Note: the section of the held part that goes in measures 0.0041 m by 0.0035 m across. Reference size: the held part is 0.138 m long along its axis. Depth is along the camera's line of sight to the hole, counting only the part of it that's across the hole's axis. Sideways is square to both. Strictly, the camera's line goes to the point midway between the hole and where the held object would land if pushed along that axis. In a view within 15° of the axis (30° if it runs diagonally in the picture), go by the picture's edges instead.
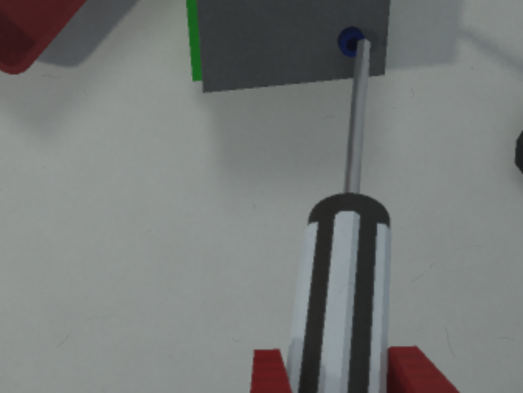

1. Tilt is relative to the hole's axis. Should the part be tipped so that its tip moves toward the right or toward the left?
Its tip should move toward the left.

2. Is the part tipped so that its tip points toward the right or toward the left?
Its tip points toward the right.

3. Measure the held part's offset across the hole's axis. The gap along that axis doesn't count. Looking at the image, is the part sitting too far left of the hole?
No

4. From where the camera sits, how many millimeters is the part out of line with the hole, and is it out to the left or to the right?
2 mm, to the right

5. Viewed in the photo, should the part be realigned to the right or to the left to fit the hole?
Left

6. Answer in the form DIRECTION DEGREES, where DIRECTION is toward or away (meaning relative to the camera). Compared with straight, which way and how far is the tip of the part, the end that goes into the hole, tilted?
toward 6

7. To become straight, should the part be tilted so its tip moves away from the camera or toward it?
It should be tilted so its tip moves away from the camera.
